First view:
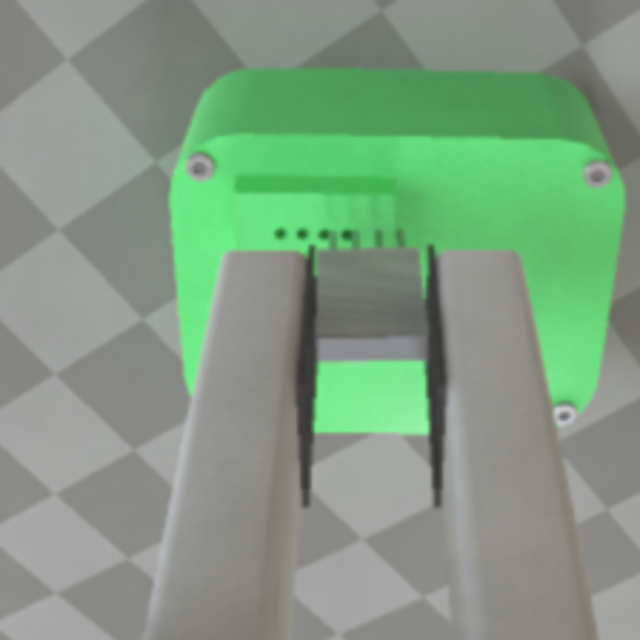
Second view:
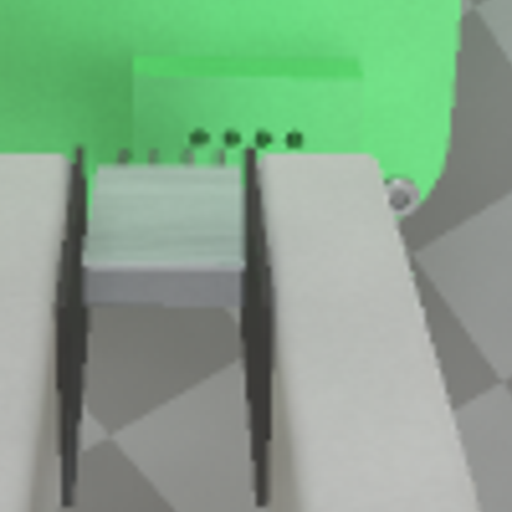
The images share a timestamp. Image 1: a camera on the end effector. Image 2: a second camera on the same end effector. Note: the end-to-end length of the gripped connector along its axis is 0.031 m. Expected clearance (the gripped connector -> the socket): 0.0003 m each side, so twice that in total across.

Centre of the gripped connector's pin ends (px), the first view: (366, 233)
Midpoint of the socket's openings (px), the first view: (314, 235)
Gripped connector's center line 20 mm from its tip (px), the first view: (370, 304)
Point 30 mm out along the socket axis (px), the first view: (304, 346)
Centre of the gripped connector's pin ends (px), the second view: (171, 154)
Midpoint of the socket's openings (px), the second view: (246, 140)
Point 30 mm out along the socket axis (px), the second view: (262, 265)
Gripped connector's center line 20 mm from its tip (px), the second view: (166, 235)
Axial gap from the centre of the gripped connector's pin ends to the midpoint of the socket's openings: 1.3 mm
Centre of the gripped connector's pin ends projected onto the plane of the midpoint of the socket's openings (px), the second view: (171, 149)
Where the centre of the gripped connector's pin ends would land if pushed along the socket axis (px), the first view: (366, 228)

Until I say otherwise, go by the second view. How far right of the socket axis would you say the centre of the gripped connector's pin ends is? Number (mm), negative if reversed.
-8.4

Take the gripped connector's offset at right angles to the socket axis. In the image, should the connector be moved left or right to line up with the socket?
Right

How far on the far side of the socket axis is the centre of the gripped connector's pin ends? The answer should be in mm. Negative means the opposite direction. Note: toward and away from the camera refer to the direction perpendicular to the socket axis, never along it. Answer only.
0.5

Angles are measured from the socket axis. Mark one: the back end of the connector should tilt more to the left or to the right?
right

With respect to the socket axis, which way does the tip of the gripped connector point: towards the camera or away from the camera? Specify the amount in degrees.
0 degrees

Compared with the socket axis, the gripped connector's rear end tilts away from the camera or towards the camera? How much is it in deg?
0 degrees
